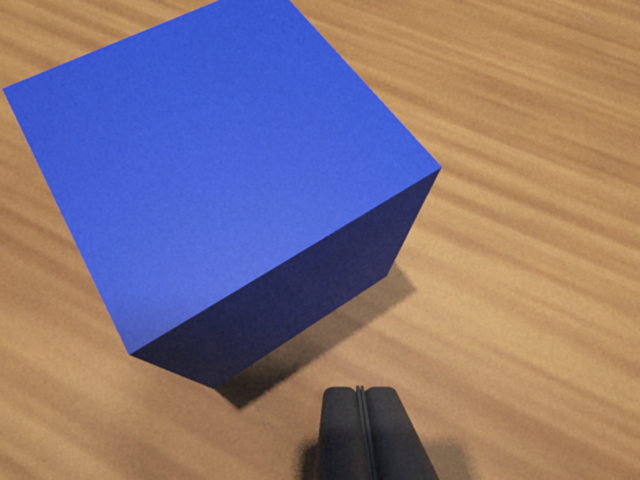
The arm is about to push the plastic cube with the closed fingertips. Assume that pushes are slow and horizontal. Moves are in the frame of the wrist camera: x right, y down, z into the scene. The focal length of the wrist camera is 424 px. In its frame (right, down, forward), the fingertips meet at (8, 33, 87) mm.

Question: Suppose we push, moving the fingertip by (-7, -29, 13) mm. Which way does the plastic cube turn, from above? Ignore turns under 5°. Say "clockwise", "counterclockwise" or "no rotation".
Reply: counterclockwise

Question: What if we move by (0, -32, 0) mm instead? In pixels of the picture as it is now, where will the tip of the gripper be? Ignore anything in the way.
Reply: (358, 245)

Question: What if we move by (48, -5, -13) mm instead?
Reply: (638, 396)

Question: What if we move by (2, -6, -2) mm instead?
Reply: (371, 374)

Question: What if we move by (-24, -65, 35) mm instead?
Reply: (265, 128)

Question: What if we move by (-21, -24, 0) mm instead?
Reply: (257, 285)
